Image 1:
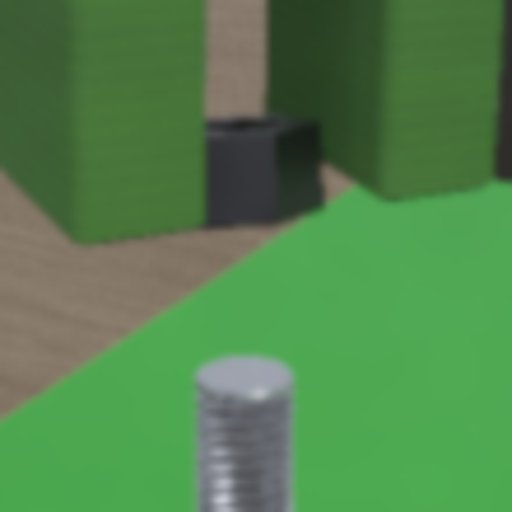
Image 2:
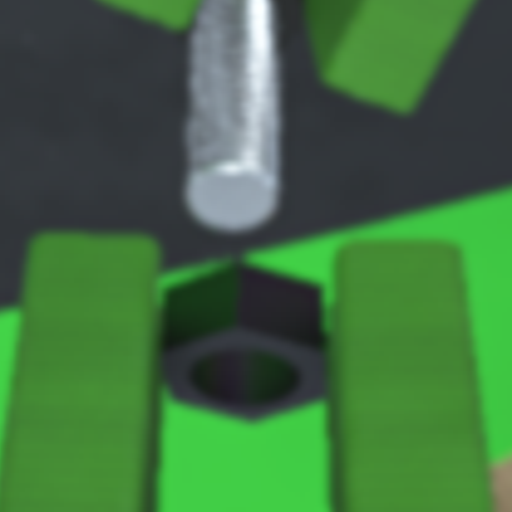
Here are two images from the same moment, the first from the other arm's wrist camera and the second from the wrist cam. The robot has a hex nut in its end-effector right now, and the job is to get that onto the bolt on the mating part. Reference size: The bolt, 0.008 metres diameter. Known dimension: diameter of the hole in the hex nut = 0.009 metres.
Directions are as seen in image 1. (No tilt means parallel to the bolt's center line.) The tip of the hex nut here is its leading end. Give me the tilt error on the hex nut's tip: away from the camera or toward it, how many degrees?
Toward the camera, 9°
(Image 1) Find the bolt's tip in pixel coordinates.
(244, 374)
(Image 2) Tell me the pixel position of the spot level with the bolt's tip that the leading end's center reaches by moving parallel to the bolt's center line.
(248, 198)
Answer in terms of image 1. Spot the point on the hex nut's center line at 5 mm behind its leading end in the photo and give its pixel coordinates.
(224, 149)
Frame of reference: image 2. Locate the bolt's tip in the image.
(232, 198)
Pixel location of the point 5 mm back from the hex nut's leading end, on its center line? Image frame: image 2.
(245, 359)
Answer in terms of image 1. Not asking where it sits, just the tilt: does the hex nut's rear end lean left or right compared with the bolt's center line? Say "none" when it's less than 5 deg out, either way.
none
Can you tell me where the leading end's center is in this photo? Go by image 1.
(227, 215)
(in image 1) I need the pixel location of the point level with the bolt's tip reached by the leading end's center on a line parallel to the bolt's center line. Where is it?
(228, 378)
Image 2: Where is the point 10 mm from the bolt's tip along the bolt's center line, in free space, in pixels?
(230, 280)
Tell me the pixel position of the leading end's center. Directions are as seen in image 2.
(247, 308)
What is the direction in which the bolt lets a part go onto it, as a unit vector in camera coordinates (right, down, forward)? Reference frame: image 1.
[0.00, 0.96, 0.28]
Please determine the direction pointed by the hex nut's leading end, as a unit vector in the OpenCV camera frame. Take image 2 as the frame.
[0.01, -0.67, 0.75]
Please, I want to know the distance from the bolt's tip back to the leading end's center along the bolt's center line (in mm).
13.3 mm
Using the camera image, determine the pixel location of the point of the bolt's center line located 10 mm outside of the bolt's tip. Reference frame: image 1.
(244, 253)
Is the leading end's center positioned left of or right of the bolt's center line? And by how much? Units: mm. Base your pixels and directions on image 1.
left, 1.3 mm
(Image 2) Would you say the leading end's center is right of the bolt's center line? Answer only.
yes
